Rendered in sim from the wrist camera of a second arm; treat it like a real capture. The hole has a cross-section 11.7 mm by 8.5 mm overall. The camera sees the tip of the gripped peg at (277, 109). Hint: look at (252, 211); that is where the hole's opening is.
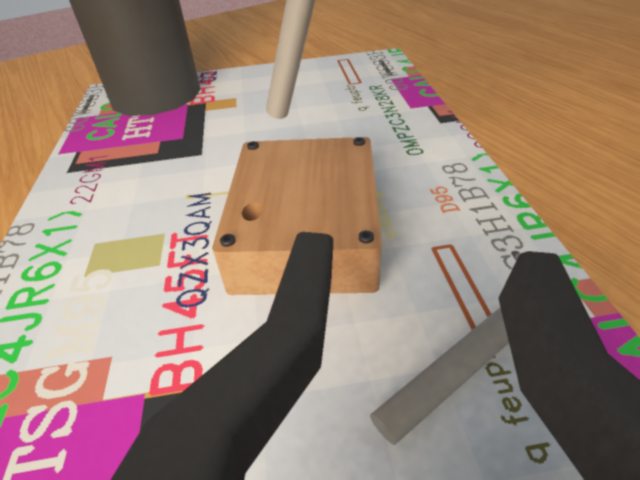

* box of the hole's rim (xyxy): [241, 202, 263, 220]
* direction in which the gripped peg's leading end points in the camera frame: [-0.26, 0.64, 0.73]

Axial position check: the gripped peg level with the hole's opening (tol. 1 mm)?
no
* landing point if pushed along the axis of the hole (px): (290, 208)

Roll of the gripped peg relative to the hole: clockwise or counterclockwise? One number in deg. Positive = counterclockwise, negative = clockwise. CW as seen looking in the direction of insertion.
0

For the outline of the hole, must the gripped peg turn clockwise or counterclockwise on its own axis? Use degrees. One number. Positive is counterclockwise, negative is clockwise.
0

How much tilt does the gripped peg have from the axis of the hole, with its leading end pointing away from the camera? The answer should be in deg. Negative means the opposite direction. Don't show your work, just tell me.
9

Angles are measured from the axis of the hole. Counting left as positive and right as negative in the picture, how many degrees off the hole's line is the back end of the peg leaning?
-17°

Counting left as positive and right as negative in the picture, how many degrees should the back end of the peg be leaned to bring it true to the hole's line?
17°
